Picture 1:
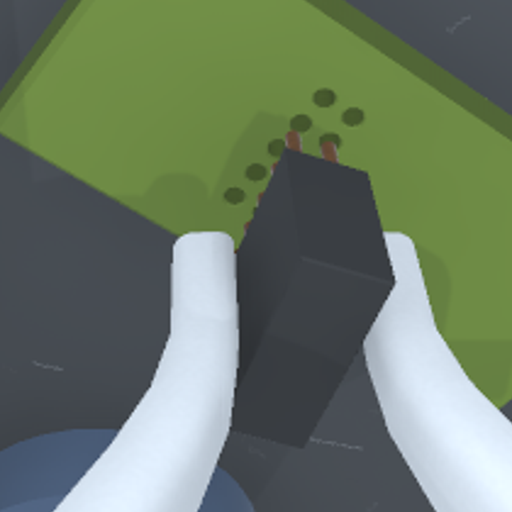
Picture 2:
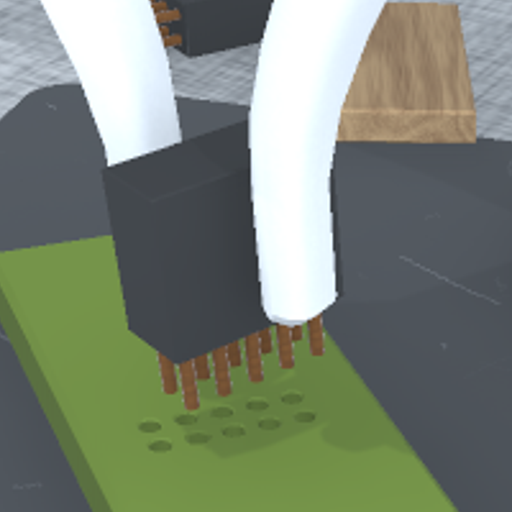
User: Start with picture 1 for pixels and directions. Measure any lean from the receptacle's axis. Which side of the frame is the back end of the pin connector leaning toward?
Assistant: Right
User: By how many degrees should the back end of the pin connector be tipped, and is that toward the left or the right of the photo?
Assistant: 2°, toward the left.
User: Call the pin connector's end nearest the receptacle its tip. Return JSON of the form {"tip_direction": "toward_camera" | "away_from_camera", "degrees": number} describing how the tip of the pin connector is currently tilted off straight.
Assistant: {"tip_direction": "away_from_camera", "degrees": 2}
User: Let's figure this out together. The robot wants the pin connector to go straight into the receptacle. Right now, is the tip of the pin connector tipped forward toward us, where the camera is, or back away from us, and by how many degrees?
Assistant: Back away from us, 2 degrees.
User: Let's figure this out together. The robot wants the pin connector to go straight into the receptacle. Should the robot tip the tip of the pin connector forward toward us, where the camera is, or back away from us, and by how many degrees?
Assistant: Forward toward us, 2 degrees.
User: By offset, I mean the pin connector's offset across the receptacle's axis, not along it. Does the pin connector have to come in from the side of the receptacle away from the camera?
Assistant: Yes
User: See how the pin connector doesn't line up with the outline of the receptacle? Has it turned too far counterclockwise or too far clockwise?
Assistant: counterclockwise
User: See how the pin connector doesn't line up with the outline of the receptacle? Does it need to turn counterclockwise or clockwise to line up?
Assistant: clockwise
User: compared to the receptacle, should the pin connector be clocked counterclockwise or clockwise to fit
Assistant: clockwise
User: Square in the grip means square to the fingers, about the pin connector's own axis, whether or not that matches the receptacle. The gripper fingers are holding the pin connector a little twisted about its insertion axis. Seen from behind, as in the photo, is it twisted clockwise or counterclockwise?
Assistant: Clockwise
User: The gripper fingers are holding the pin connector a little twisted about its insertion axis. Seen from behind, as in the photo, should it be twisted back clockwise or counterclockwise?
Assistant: Counterclockwise
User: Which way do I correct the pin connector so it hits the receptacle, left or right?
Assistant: right
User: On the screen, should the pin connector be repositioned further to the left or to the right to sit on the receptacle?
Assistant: It should be repositioned further to the right.
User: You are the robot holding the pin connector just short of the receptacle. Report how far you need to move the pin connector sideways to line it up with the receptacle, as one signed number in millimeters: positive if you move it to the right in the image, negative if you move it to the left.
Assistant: +2 mm
